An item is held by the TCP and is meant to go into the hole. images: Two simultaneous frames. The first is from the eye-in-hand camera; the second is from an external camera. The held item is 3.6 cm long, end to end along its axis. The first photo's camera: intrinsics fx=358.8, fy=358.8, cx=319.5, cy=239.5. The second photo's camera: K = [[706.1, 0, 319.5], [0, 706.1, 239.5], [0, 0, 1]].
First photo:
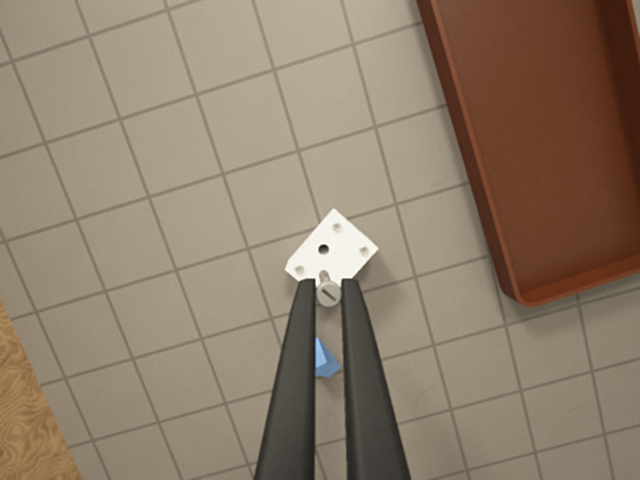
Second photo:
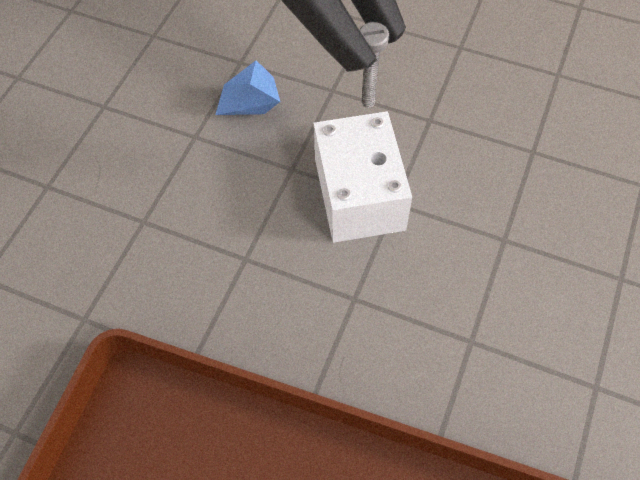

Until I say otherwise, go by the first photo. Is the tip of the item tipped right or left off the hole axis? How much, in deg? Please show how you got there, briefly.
Tip at x=323, y=274
30 mm back along its center line: x=328, y=291
If it were straight, that would be at x=324, y=294
The difference has a component of 3.4 px right
At about 2.63 px/mm, that's 3.4 / 2.63 = 1.3 mm
Its tail end leans asin(1.3 / 30) = 2° that way, so its tip points left
So: 2° left
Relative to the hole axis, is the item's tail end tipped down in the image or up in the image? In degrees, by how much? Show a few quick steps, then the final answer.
Tip at x=323, y=274
30 mm back along its center line: x=328, y=291
If it were straight, that would be at x=324, y=294
The difference has a component of 3.1 px up in the image
At about 2.54 px/mm, that's 3.1 / 2.54 = 1.2 mm
Its tail end leans asin(1.2 / 30) = 2° that way, so its tip points down in the image
So: 2° up
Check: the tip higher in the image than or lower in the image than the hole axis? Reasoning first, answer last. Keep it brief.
Tip at x=323, y=274, hole at x=323, y=249
Gap along the axis ≈ 28.2 mm
Pushed straight in, it lands at x=323, y=261
Its miss has a component of 12.1 px down in the image
Scale that way ≈ 1.82 px/mm
Offset = 12.1 / 1.82 = 6.6 mm
So: lower
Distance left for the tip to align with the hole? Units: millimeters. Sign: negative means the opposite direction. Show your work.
Tip at x=323, y=274, hole at x=323, y=249
Gap along the axis ≈ 28.2 mm
Pushed straight in, it lands at x=323, y=261
Its miss has a component of 0.4 px left
Scale that way ≈ 1.85 px/mm
Offset = 0.4 / 1.85 = 0.2 mm
So: -0.2
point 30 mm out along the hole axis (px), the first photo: x=324, y=261
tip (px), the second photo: x=368, y=102
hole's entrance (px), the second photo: x=378, y=158
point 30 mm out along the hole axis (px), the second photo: x=383, y=109
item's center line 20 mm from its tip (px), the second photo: x=371, y=66
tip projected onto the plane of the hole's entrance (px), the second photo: x=365, y=149
